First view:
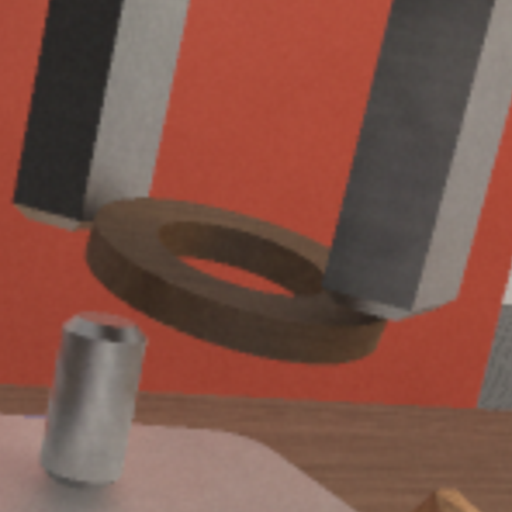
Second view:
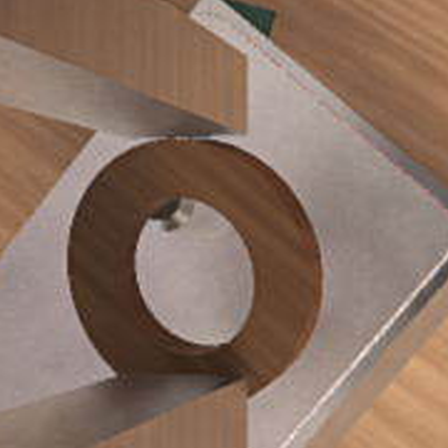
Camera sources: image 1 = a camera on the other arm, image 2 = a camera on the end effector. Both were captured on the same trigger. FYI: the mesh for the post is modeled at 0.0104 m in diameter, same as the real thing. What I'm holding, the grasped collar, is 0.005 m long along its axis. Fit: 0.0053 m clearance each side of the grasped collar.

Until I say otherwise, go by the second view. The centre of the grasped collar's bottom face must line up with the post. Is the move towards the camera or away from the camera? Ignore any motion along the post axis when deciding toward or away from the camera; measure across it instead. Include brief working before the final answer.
The second view: leading end at (200, 270), post at (158, 196)
The first view: leading end at (229, 293), post at (106, 319)
Let g be the gap along the axis, d the offset away from the second view's camera, and s the offset downward in the second view
s ≈ 9.8 mm
In the second view it looks -7.4 mm out along the axis: 0.48 g + 0.88 d - 0.08 s = -7.4
In the first view it looks 5.6 mm out along the axis: 0.98 g - 0.16 d - 0.11 s = 5.6
Solving: g = 5.1 mm, d = -10.3 mm
Final answer: away
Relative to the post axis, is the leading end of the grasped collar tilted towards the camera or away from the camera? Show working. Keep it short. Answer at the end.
Leading end at (200, 270)
10 mm back along its center line: (159, 285)
If it were straight, that would be at (166, 270)
The difference has a component of 6.3 px away from the camera
At about 7.38 px/mm, that's 6.3 / 7.38 = 0.9 mm
Its rear end leans asin(0.9 / 10) = 5° that way, so its leading end points towards the camera
Final answer: towards
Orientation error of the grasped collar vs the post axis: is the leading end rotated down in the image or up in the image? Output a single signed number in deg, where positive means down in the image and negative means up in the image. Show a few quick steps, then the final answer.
Leading end at (200, 270)
10 mm back along its center line: (159, 285)
If it were straight, that would be at (166, 270)
The difference has a component of 15.6 px down in the image
At about 8.01 px/mm, that's 15.6 / 8.01 = 1.9 mm
Its rear end leans asin(1.9 / 10) = 11° that way, so its leading end points up in the image
Final answer: -11
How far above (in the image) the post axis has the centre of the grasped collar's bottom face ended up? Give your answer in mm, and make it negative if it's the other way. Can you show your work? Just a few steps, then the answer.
Leading end at (200, 270), post at (158, 196)
Gap along the axis ≈ 5.0 mm
Pushed straight on, it lands at (216, 270)
Its miss has a component of 67.4 px down in the image
Scale that way ≈ 6.86 px/mm
Offset = 67.4 / 6.86 = 9.8 mm
Final answer: -9.8
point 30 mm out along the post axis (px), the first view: (152, 67)
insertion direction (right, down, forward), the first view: [-0.14, 0.96, 0.24]
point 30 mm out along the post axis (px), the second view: (23, 168)
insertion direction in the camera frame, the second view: [0.20, 0.03, 0.98]
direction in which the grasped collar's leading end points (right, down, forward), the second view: [0.31, -0.15, 0.94]
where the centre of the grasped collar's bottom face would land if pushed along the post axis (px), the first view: (221, 334)
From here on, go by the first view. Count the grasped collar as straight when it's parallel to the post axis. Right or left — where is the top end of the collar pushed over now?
It is pushed over to the right.
